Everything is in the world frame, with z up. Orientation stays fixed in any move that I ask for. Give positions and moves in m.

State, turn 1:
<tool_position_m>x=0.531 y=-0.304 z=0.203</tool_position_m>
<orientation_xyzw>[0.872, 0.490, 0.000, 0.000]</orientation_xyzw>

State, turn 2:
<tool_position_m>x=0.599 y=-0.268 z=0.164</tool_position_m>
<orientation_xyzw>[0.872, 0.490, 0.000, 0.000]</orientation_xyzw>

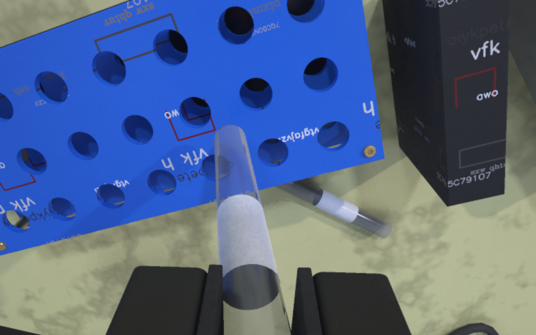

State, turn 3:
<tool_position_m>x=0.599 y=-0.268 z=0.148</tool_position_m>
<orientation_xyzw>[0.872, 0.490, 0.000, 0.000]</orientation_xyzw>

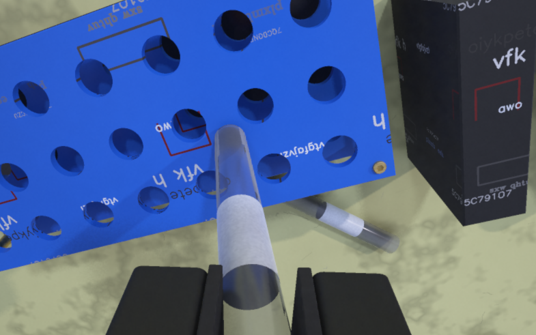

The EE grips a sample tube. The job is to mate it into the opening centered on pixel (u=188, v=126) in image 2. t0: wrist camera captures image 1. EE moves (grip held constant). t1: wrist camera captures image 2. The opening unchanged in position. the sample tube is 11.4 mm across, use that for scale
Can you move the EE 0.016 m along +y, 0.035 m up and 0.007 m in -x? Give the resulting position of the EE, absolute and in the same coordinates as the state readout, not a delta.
x=0.592 y=-0.252 z=0.183
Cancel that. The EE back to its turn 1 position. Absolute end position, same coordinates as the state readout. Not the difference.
x=0.531 y=-0.304 z=0.203
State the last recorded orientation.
[0.872, 0.490, 0.000, 0.000]
